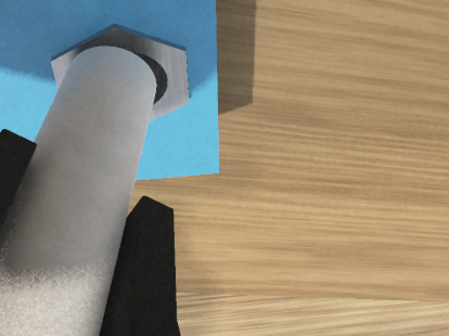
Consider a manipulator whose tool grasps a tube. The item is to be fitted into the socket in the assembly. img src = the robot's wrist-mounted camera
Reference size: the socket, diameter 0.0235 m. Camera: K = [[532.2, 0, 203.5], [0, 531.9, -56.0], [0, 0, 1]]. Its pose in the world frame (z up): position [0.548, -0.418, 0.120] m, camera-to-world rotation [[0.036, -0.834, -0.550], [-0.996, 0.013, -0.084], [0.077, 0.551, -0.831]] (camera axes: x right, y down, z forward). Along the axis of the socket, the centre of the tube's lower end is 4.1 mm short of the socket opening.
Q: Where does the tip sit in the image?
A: (111, 82)
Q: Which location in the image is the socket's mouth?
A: (123, 83)
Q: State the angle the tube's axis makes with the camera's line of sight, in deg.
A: 44
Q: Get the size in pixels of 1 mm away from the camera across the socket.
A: 2.6
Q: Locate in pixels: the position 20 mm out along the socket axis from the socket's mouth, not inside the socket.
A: (118, 149)
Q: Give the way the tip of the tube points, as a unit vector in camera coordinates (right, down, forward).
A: [0.08, -0.45, 0.89]
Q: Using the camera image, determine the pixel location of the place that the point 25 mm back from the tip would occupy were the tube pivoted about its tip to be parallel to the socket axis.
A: (103, 173)
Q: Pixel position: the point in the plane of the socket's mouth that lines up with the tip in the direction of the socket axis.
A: (112, 70)
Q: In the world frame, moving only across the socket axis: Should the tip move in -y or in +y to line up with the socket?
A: -y
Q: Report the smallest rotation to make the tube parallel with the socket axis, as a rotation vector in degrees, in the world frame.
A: [9, -6, 0]
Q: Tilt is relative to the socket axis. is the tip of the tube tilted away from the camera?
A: yes
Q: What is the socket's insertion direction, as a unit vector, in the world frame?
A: [0.00, 0.00, -1.00]
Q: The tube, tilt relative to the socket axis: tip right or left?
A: Right
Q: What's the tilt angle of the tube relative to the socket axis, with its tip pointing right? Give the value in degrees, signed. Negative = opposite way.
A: 10
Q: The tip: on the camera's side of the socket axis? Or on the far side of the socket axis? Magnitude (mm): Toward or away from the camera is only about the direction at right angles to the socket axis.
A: 5 mm to the camera's side
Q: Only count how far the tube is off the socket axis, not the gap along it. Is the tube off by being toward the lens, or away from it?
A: Toward the lens, 5 mm.
